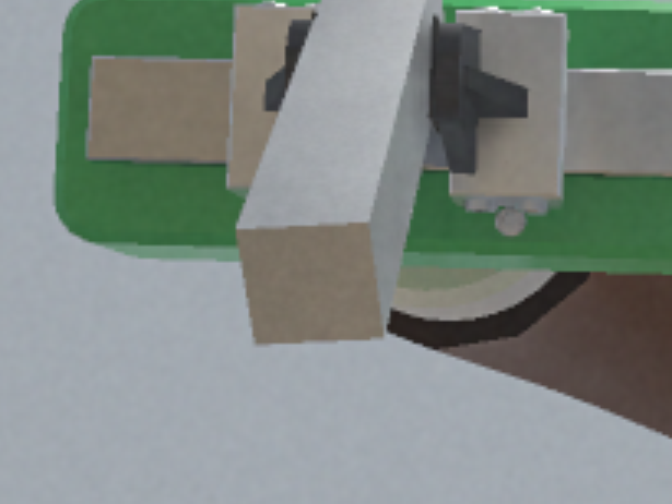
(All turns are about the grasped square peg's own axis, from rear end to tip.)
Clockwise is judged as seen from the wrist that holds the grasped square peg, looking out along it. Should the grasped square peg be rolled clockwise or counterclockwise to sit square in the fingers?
counterclockwise
